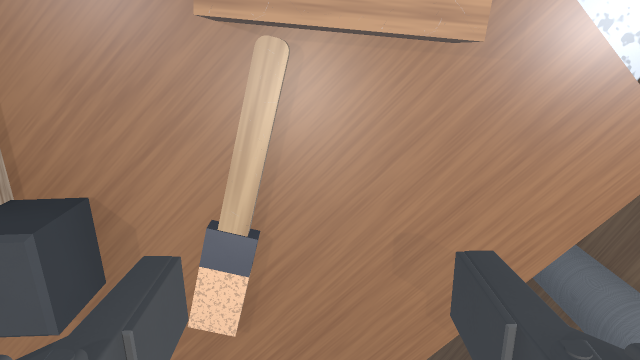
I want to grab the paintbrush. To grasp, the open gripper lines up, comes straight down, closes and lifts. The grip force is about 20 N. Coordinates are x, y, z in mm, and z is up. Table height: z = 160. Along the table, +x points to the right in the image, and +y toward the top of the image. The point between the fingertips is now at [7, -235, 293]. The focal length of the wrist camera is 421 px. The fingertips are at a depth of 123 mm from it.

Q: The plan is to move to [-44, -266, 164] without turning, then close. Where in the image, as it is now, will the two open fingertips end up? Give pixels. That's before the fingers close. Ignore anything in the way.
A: [167, 218] and [296, 216]

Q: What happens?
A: It's held firmly, and lifts cleanly.

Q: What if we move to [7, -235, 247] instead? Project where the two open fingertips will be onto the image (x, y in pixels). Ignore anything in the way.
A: [219, 225] and [416, 222]
